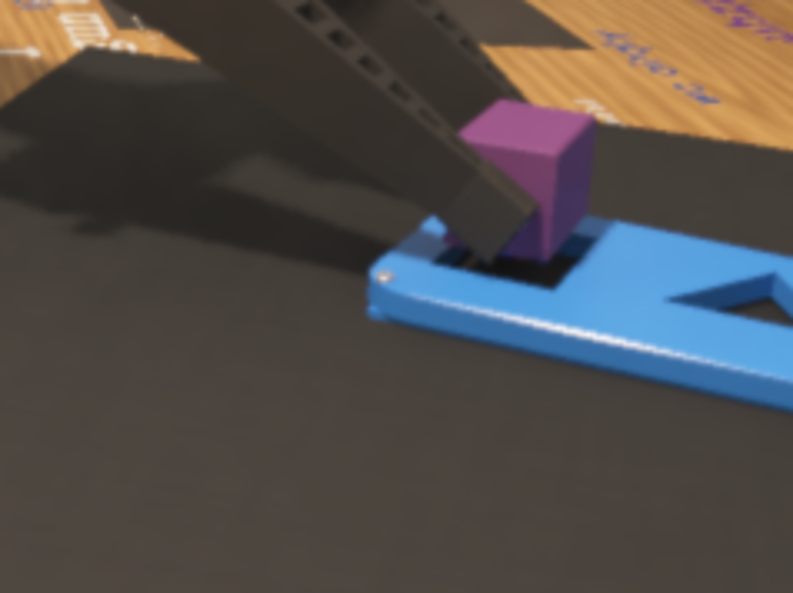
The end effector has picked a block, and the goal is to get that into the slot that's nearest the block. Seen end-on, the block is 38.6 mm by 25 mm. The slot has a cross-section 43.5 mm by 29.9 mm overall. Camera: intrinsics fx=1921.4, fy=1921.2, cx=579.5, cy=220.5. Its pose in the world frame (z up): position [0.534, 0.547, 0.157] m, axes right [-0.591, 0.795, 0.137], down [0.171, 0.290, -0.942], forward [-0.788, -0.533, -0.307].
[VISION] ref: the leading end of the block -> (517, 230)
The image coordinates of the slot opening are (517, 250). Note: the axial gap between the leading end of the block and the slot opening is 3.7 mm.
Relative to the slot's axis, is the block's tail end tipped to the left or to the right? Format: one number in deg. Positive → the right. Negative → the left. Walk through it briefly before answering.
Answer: Bottom at (517, 230)
20 mm back along its center line: (524, 150)
If it were straight, that would be at (528, 151)
The difference has a component of 3.5 px to the left
At about 4.25 px/mm, that's 3.5 / 4.25 = 0.8 mm
Its tail end leans asin(0.8 / 20) = 2° that way, so its bottom points to the right
Answer: -2
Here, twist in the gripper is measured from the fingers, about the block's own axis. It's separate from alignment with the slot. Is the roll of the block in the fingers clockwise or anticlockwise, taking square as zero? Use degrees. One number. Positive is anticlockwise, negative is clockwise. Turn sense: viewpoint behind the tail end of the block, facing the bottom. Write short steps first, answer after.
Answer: Across its bottom, its midline runs from (470, 223) to (564, 238)
Square in the fingers, that would run from (470, 223) to (564, 238)
So it's rolled about 0°
Answer: 0
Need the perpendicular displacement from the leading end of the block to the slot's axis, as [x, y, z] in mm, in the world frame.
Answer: [2.4, 2.7, 0.0]
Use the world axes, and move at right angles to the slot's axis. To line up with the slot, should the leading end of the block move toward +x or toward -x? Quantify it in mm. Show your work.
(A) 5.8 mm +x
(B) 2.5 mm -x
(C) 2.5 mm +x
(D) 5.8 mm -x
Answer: Move to the right ≈ 0.7 mm, along [-0.59, 0.81, 0.00]
Move further from the camera ≈ -3.6 mm, along [-0.81, -0.59, 0.00]
x: 0.7 × -0.59 + -3.6 × -0.81 = 2.5 mm
Answer: C
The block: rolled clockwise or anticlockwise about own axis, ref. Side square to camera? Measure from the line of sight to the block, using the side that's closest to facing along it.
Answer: Clockwise
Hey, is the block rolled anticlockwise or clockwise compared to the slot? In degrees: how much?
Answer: Anticlockwise, 1 degree
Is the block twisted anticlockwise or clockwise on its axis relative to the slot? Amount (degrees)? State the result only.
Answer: Anticlockwise, 1 degree
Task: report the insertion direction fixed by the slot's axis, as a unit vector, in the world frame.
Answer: [0.00, 0.00, -1.00]
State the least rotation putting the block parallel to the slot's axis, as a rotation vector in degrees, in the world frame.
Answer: [-2, -1, 0]
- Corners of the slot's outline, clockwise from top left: (429, 264), (484, 213), (599, 238), (554, 291)
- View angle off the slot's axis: 71 degrees
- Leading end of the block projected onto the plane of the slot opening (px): (515, 245)
